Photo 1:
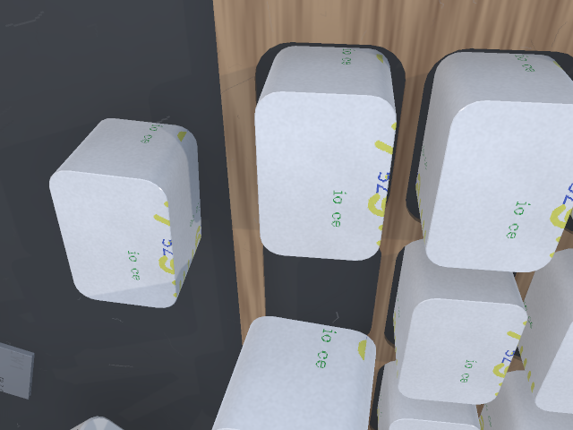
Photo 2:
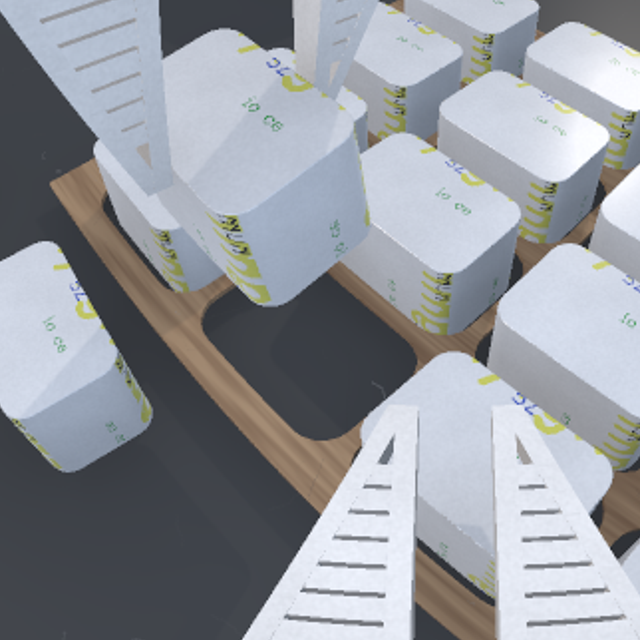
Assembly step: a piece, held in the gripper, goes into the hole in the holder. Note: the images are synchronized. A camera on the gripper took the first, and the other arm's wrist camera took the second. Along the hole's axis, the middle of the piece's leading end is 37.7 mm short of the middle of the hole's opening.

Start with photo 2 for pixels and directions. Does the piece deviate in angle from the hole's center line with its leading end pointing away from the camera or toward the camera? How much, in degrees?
away, 3°
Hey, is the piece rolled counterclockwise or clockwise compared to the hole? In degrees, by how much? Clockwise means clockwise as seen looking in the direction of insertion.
0°
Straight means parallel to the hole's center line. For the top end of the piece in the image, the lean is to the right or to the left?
left
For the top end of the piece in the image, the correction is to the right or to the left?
right
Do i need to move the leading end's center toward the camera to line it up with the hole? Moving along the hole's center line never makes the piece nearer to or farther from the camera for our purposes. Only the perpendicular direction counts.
yes
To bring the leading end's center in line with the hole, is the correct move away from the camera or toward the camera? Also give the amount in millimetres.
toward, 7.3 mm
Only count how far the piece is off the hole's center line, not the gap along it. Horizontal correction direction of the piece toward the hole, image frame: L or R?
R
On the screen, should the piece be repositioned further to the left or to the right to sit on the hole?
It should be repositioned further to the right.
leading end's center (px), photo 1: x=310, y=382
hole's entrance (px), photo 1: x=319, y=292
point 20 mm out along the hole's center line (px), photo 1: x=314, y=345
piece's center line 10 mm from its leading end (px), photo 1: x=301, y=420
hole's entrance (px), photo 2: x=305, y=338
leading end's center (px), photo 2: x=258, y=207
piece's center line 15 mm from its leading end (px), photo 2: x=240, y=155
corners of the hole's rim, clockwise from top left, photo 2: x=186, y=314, x=296, y=241, x=433, y=359, x=318, y=456
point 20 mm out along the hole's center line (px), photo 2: x=295, y=287
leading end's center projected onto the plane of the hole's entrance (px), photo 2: x=281, y=316
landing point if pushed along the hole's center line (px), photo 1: x=320, y=272
